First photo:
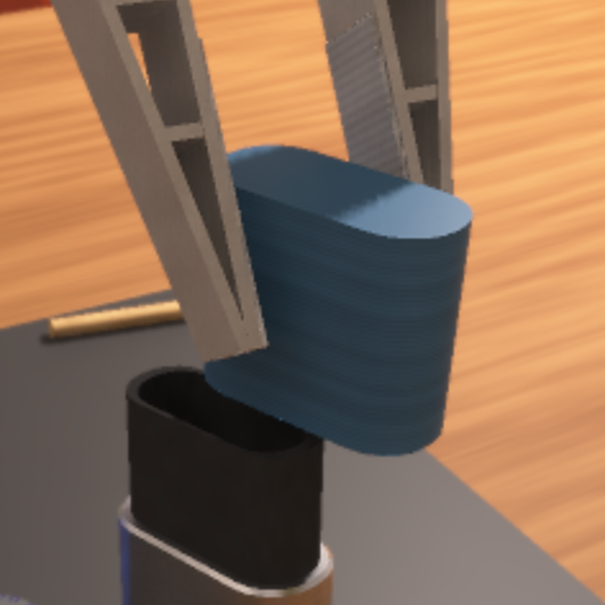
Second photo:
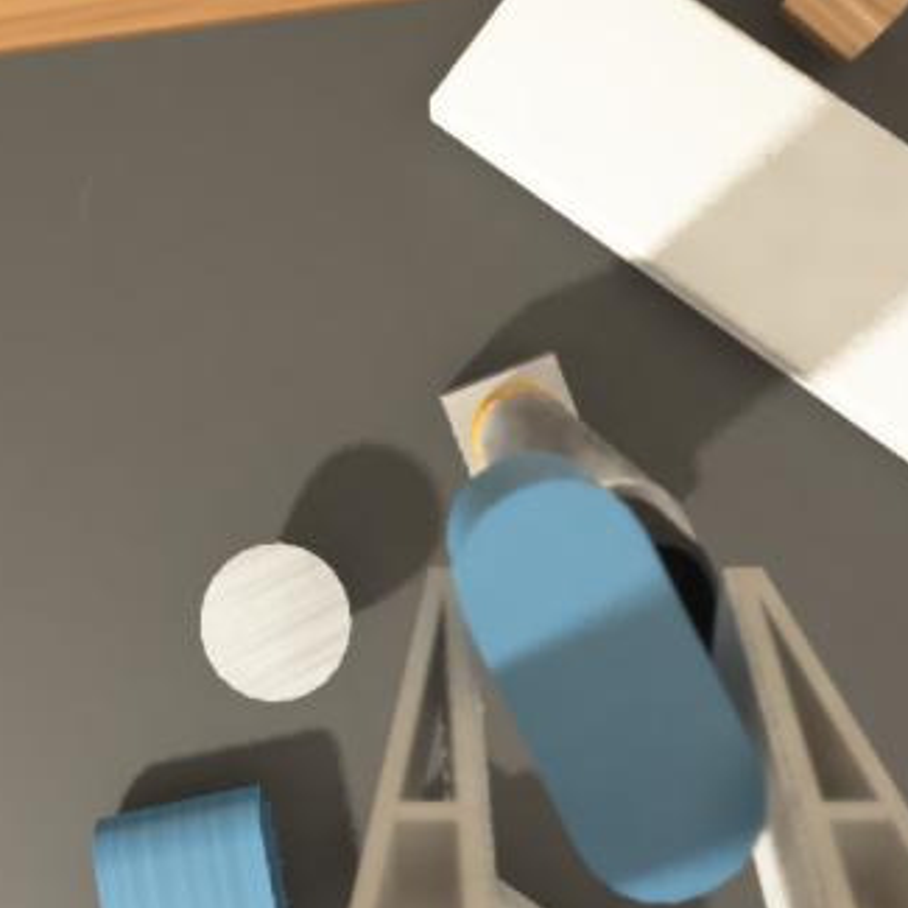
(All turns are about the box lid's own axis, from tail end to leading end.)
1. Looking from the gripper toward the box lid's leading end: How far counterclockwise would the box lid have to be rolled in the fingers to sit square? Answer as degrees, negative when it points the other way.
-26.3
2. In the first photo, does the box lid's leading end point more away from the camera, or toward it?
away
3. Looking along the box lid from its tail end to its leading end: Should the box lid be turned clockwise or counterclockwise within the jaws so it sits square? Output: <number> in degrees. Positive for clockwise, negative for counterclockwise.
26.3
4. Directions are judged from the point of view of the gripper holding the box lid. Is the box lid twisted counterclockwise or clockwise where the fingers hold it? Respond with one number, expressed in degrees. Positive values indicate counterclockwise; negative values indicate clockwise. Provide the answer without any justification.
26.3
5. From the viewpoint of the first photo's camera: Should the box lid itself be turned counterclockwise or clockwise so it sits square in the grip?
clockwise
